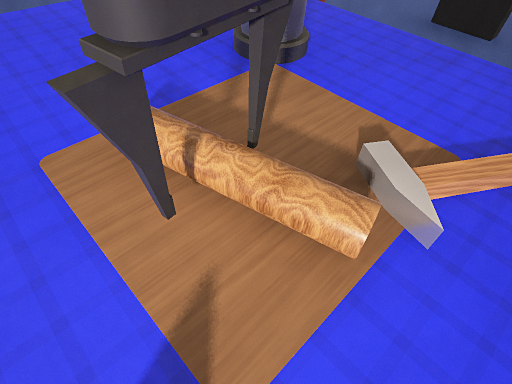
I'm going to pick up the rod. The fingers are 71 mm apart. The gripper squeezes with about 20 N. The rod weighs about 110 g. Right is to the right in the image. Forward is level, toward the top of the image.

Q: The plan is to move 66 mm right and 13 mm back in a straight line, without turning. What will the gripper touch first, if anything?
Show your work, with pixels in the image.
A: Path of the gripper's tip: (215, 177) to (321, 195)
Height above the table: 22 mm to 22 mm
Nothing is in the way.
Answer: Nothing
